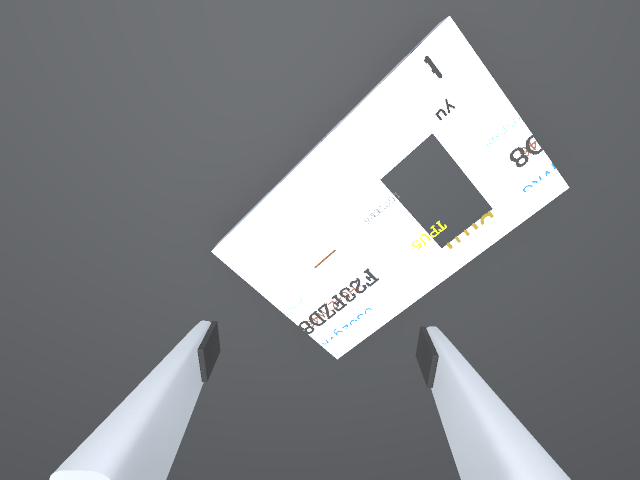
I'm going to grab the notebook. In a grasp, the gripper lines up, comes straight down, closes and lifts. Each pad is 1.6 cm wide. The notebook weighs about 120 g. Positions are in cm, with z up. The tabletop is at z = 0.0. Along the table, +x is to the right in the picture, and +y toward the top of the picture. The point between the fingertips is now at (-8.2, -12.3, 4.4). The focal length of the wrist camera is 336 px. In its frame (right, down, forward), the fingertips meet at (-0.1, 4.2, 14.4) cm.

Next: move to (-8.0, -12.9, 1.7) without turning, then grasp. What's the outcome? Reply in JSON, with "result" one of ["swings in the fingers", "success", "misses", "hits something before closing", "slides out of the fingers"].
{"result": "misses"}
